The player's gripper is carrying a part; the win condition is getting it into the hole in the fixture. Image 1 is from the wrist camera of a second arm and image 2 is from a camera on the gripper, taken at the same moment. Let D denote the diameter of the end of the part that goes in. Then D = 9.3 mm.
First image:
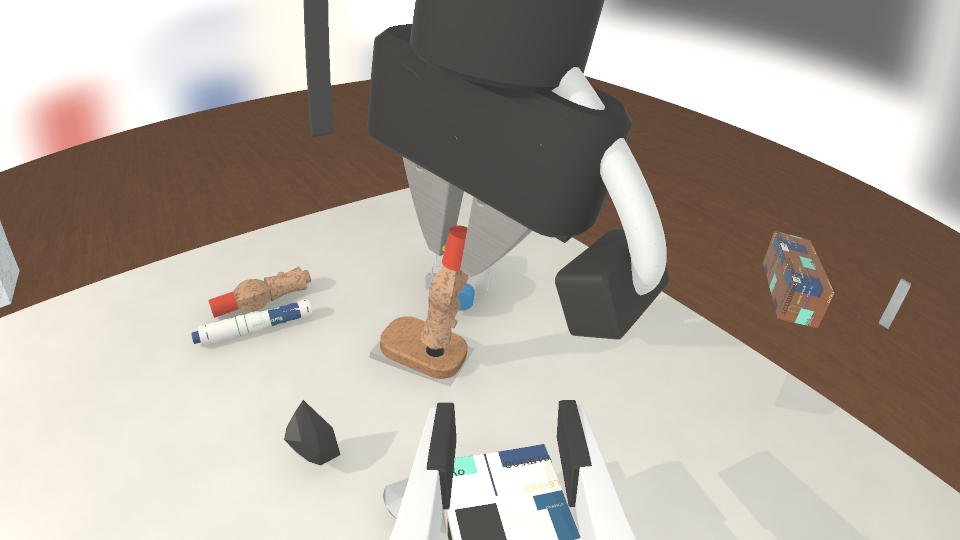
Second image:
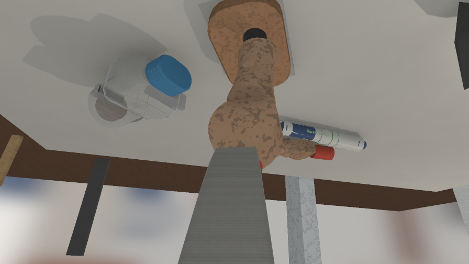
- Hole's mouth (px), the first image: (435, 350)
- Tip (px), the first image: (433, 344)
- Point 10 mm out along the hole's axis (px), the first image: (436, 338)
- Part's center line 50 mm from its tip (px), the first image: (451, 274)
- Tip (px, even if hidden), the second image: (259, 48)
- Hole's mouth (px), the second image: (254, 38)
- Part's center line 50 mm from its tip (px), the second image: (244, 145)
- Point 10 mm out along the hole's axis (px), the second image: (254, 53)
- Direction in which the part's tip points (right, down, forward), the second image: [0.15, -0.81, 0.57]
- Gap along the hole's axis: 7 mm
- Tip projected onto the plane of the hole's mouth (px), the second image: (259, 38)
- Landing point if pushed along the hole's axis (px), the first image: (432, 352)
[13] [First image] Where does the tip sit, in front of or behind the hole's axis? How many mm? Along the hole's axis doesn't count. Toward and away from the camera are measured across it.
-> In front, 2 mm
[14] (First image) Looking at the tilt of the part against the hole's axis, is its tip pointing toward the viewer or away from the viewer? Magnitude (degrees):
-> Toward, 1.3°
